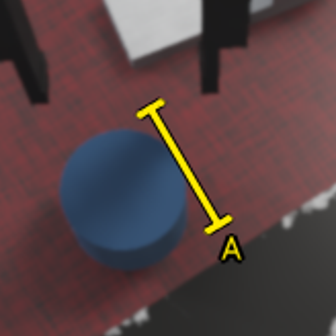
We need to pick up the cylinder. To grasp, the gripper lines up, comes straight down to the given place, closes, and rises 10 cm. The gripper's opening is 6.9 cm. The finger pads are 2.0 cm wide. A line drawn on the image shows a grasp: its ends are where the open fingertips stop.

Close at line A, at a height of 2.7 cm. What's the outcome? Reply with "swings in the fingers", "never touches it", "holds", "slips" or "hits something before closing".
slips
